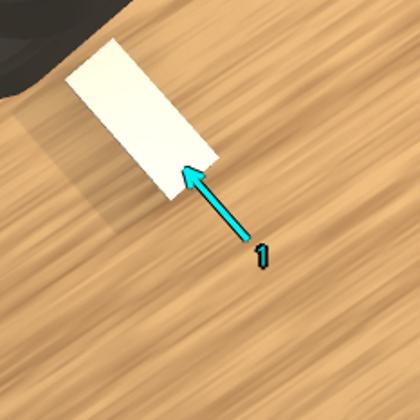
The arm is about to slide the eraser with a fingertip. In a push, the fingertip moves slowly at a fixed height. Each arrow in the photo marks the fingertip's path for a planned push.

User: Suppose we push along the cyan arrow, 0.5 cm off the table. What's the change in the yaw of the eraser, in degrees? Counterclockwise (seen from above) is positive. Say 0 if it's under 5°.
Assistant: 0
